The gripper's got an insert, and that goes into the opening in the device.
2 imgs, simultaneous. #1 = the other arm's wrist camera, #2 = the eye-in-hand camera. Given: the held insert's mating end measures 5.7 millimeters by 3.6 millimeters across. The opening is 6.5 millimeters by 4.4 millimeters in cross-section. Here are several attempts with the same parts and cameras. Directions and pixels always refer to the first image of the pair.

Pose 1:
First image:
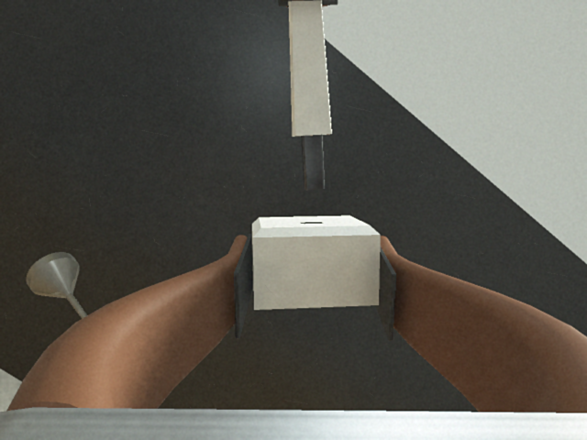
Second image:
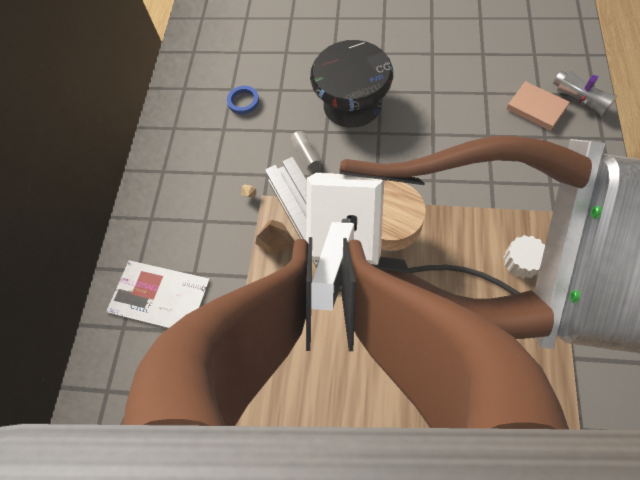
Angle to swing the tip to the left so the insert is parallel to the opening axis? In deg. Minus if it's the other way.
3

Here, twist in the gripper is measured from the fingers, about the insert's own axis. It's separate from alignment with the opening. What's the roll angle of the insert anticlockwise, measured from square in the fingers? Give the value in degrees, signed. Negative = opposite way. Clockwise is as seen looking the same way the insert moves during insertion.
0

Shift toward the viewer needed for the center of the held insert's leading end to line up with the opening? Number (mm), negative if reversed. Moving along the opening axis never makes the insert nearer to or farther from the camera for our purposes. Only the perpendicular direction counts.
1

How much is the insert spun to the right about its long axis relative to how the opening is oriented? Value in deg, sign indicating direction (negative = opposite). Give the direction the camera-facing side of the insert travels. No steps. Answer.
0

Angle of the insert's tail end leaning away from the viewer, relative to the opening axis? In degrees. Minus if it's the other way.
-3

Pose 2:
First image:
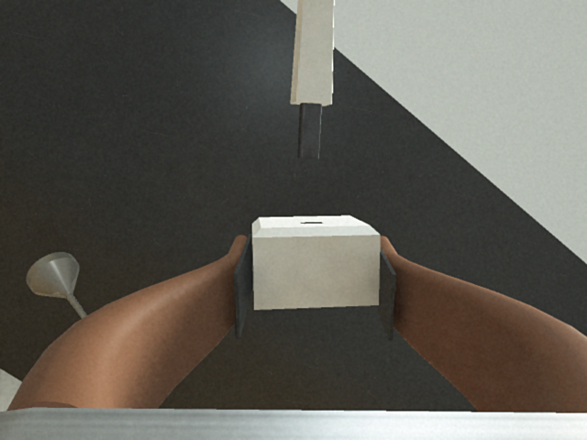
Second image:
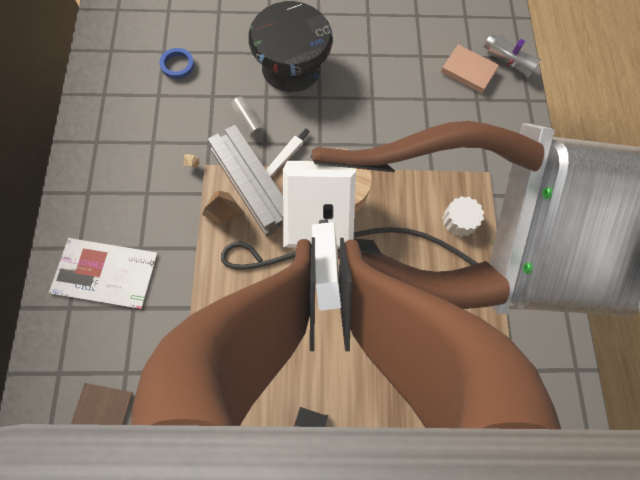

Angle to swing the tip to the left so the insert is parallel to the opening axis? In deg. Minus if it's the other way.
-3

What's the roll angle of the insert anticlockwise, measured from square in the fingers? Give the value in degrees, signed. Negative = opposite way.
8

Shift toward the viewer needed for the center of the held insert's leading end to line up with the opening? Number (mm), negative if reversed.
1

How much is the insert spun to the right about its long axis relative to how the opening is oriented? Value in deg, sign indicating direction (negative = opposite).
8

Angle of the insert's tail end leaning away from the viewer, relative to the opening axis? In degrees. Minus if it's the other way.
-2
